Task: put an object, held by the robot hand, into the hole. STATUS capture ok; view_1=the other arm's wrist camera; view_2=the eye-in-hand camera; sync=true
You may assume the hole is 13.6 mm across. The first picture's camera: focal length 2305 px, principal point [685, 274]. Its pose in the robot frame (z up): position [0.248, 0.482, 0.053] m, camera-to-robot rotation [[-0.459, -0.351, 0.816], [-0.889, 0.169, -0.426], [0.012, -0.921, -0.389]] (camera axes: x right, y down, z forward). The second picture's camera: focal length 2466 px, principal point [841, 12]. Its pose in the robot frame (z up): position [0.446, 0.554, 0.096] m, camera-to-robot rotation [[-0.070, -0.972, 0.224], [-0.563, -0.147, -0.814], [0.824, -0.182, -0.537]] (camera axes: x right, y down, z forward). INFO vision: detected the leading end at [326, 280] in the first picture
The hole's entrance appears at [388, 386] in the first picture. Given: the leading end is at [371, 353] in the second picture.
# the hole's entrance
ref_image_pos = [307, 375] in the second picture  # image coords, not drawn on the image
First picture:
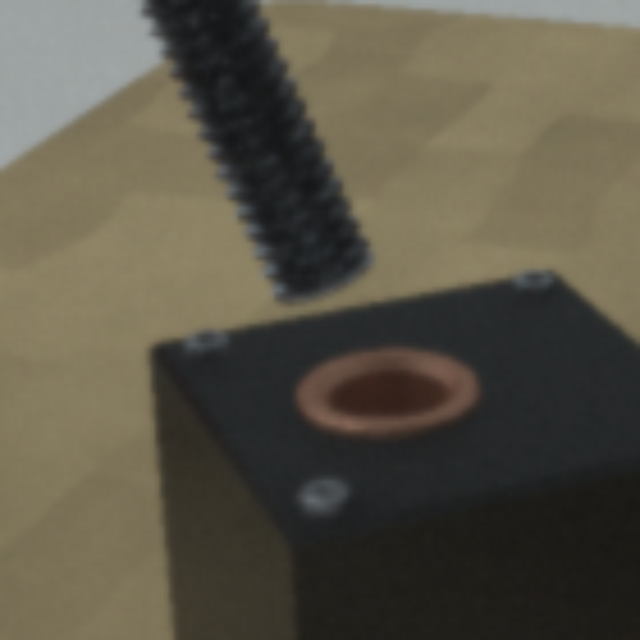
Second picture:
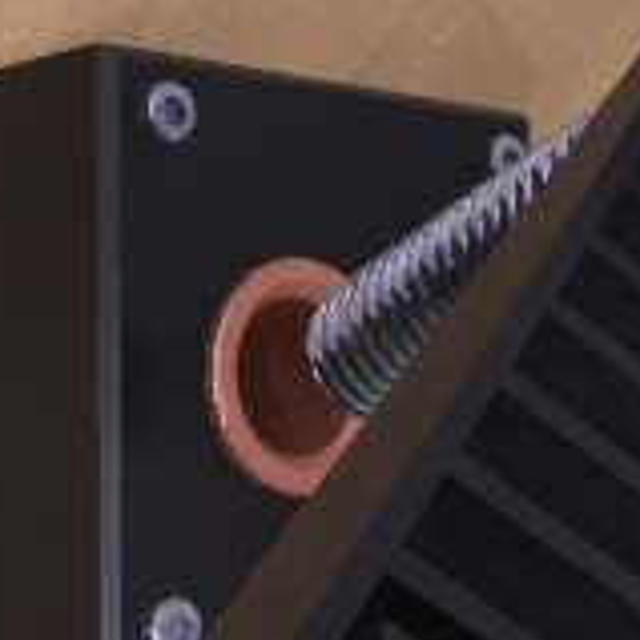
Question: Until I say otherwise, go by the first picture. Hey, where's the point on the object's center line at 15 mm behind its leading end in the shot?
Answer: [268, 154]
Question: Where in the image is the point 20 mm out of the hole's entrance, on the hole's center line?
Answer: [380, 217]
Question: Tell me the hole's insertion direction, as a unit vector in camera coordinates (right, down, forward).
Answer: [-0.01, 0.92, 0.39]
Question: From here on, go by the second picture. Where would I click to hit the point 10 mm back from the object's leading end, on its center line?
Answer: [430, 315]
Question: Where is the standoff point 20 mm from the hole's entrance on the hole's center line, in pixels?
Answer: [484, 349]
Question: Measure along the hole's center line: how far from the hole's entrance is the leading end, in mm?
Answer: 13.9 mm
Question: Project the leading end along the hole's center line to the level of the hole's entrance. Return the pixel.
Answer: [249, 372]
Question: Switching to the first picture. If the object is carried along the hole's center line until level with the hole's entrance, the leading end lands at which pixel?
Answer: [332, 397]
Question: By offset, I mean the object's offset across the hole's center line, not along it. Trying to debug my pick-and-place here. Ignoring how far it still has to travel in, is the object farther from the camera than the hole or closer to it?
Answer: Closer
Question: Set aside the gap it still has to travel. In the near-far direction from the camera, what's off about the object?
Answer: It's too near the camera.
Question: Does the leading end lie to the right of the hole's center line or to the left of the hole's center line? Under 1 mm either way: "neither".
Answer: Left
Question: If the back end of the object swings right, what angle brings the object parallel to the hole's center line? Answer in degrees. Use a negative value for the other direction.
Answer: 20
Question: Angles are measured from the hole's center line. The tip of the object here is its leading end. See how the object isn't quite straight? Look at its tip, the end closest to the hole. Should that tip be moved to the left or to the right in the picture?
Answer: Left
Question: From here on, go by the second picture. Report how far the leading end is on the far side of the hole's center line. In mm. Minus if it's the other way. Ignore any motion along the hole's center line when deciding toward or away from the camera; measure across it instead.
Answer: -6.3
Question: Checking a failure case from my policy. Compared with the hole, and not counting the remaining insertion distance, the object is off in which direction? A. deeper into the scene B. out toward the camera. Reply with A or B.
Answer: B
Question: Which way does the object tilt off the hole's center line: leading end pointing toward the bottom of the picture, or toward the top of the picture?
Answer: Down
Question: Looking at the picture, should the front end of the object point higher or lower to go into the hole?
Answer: higher
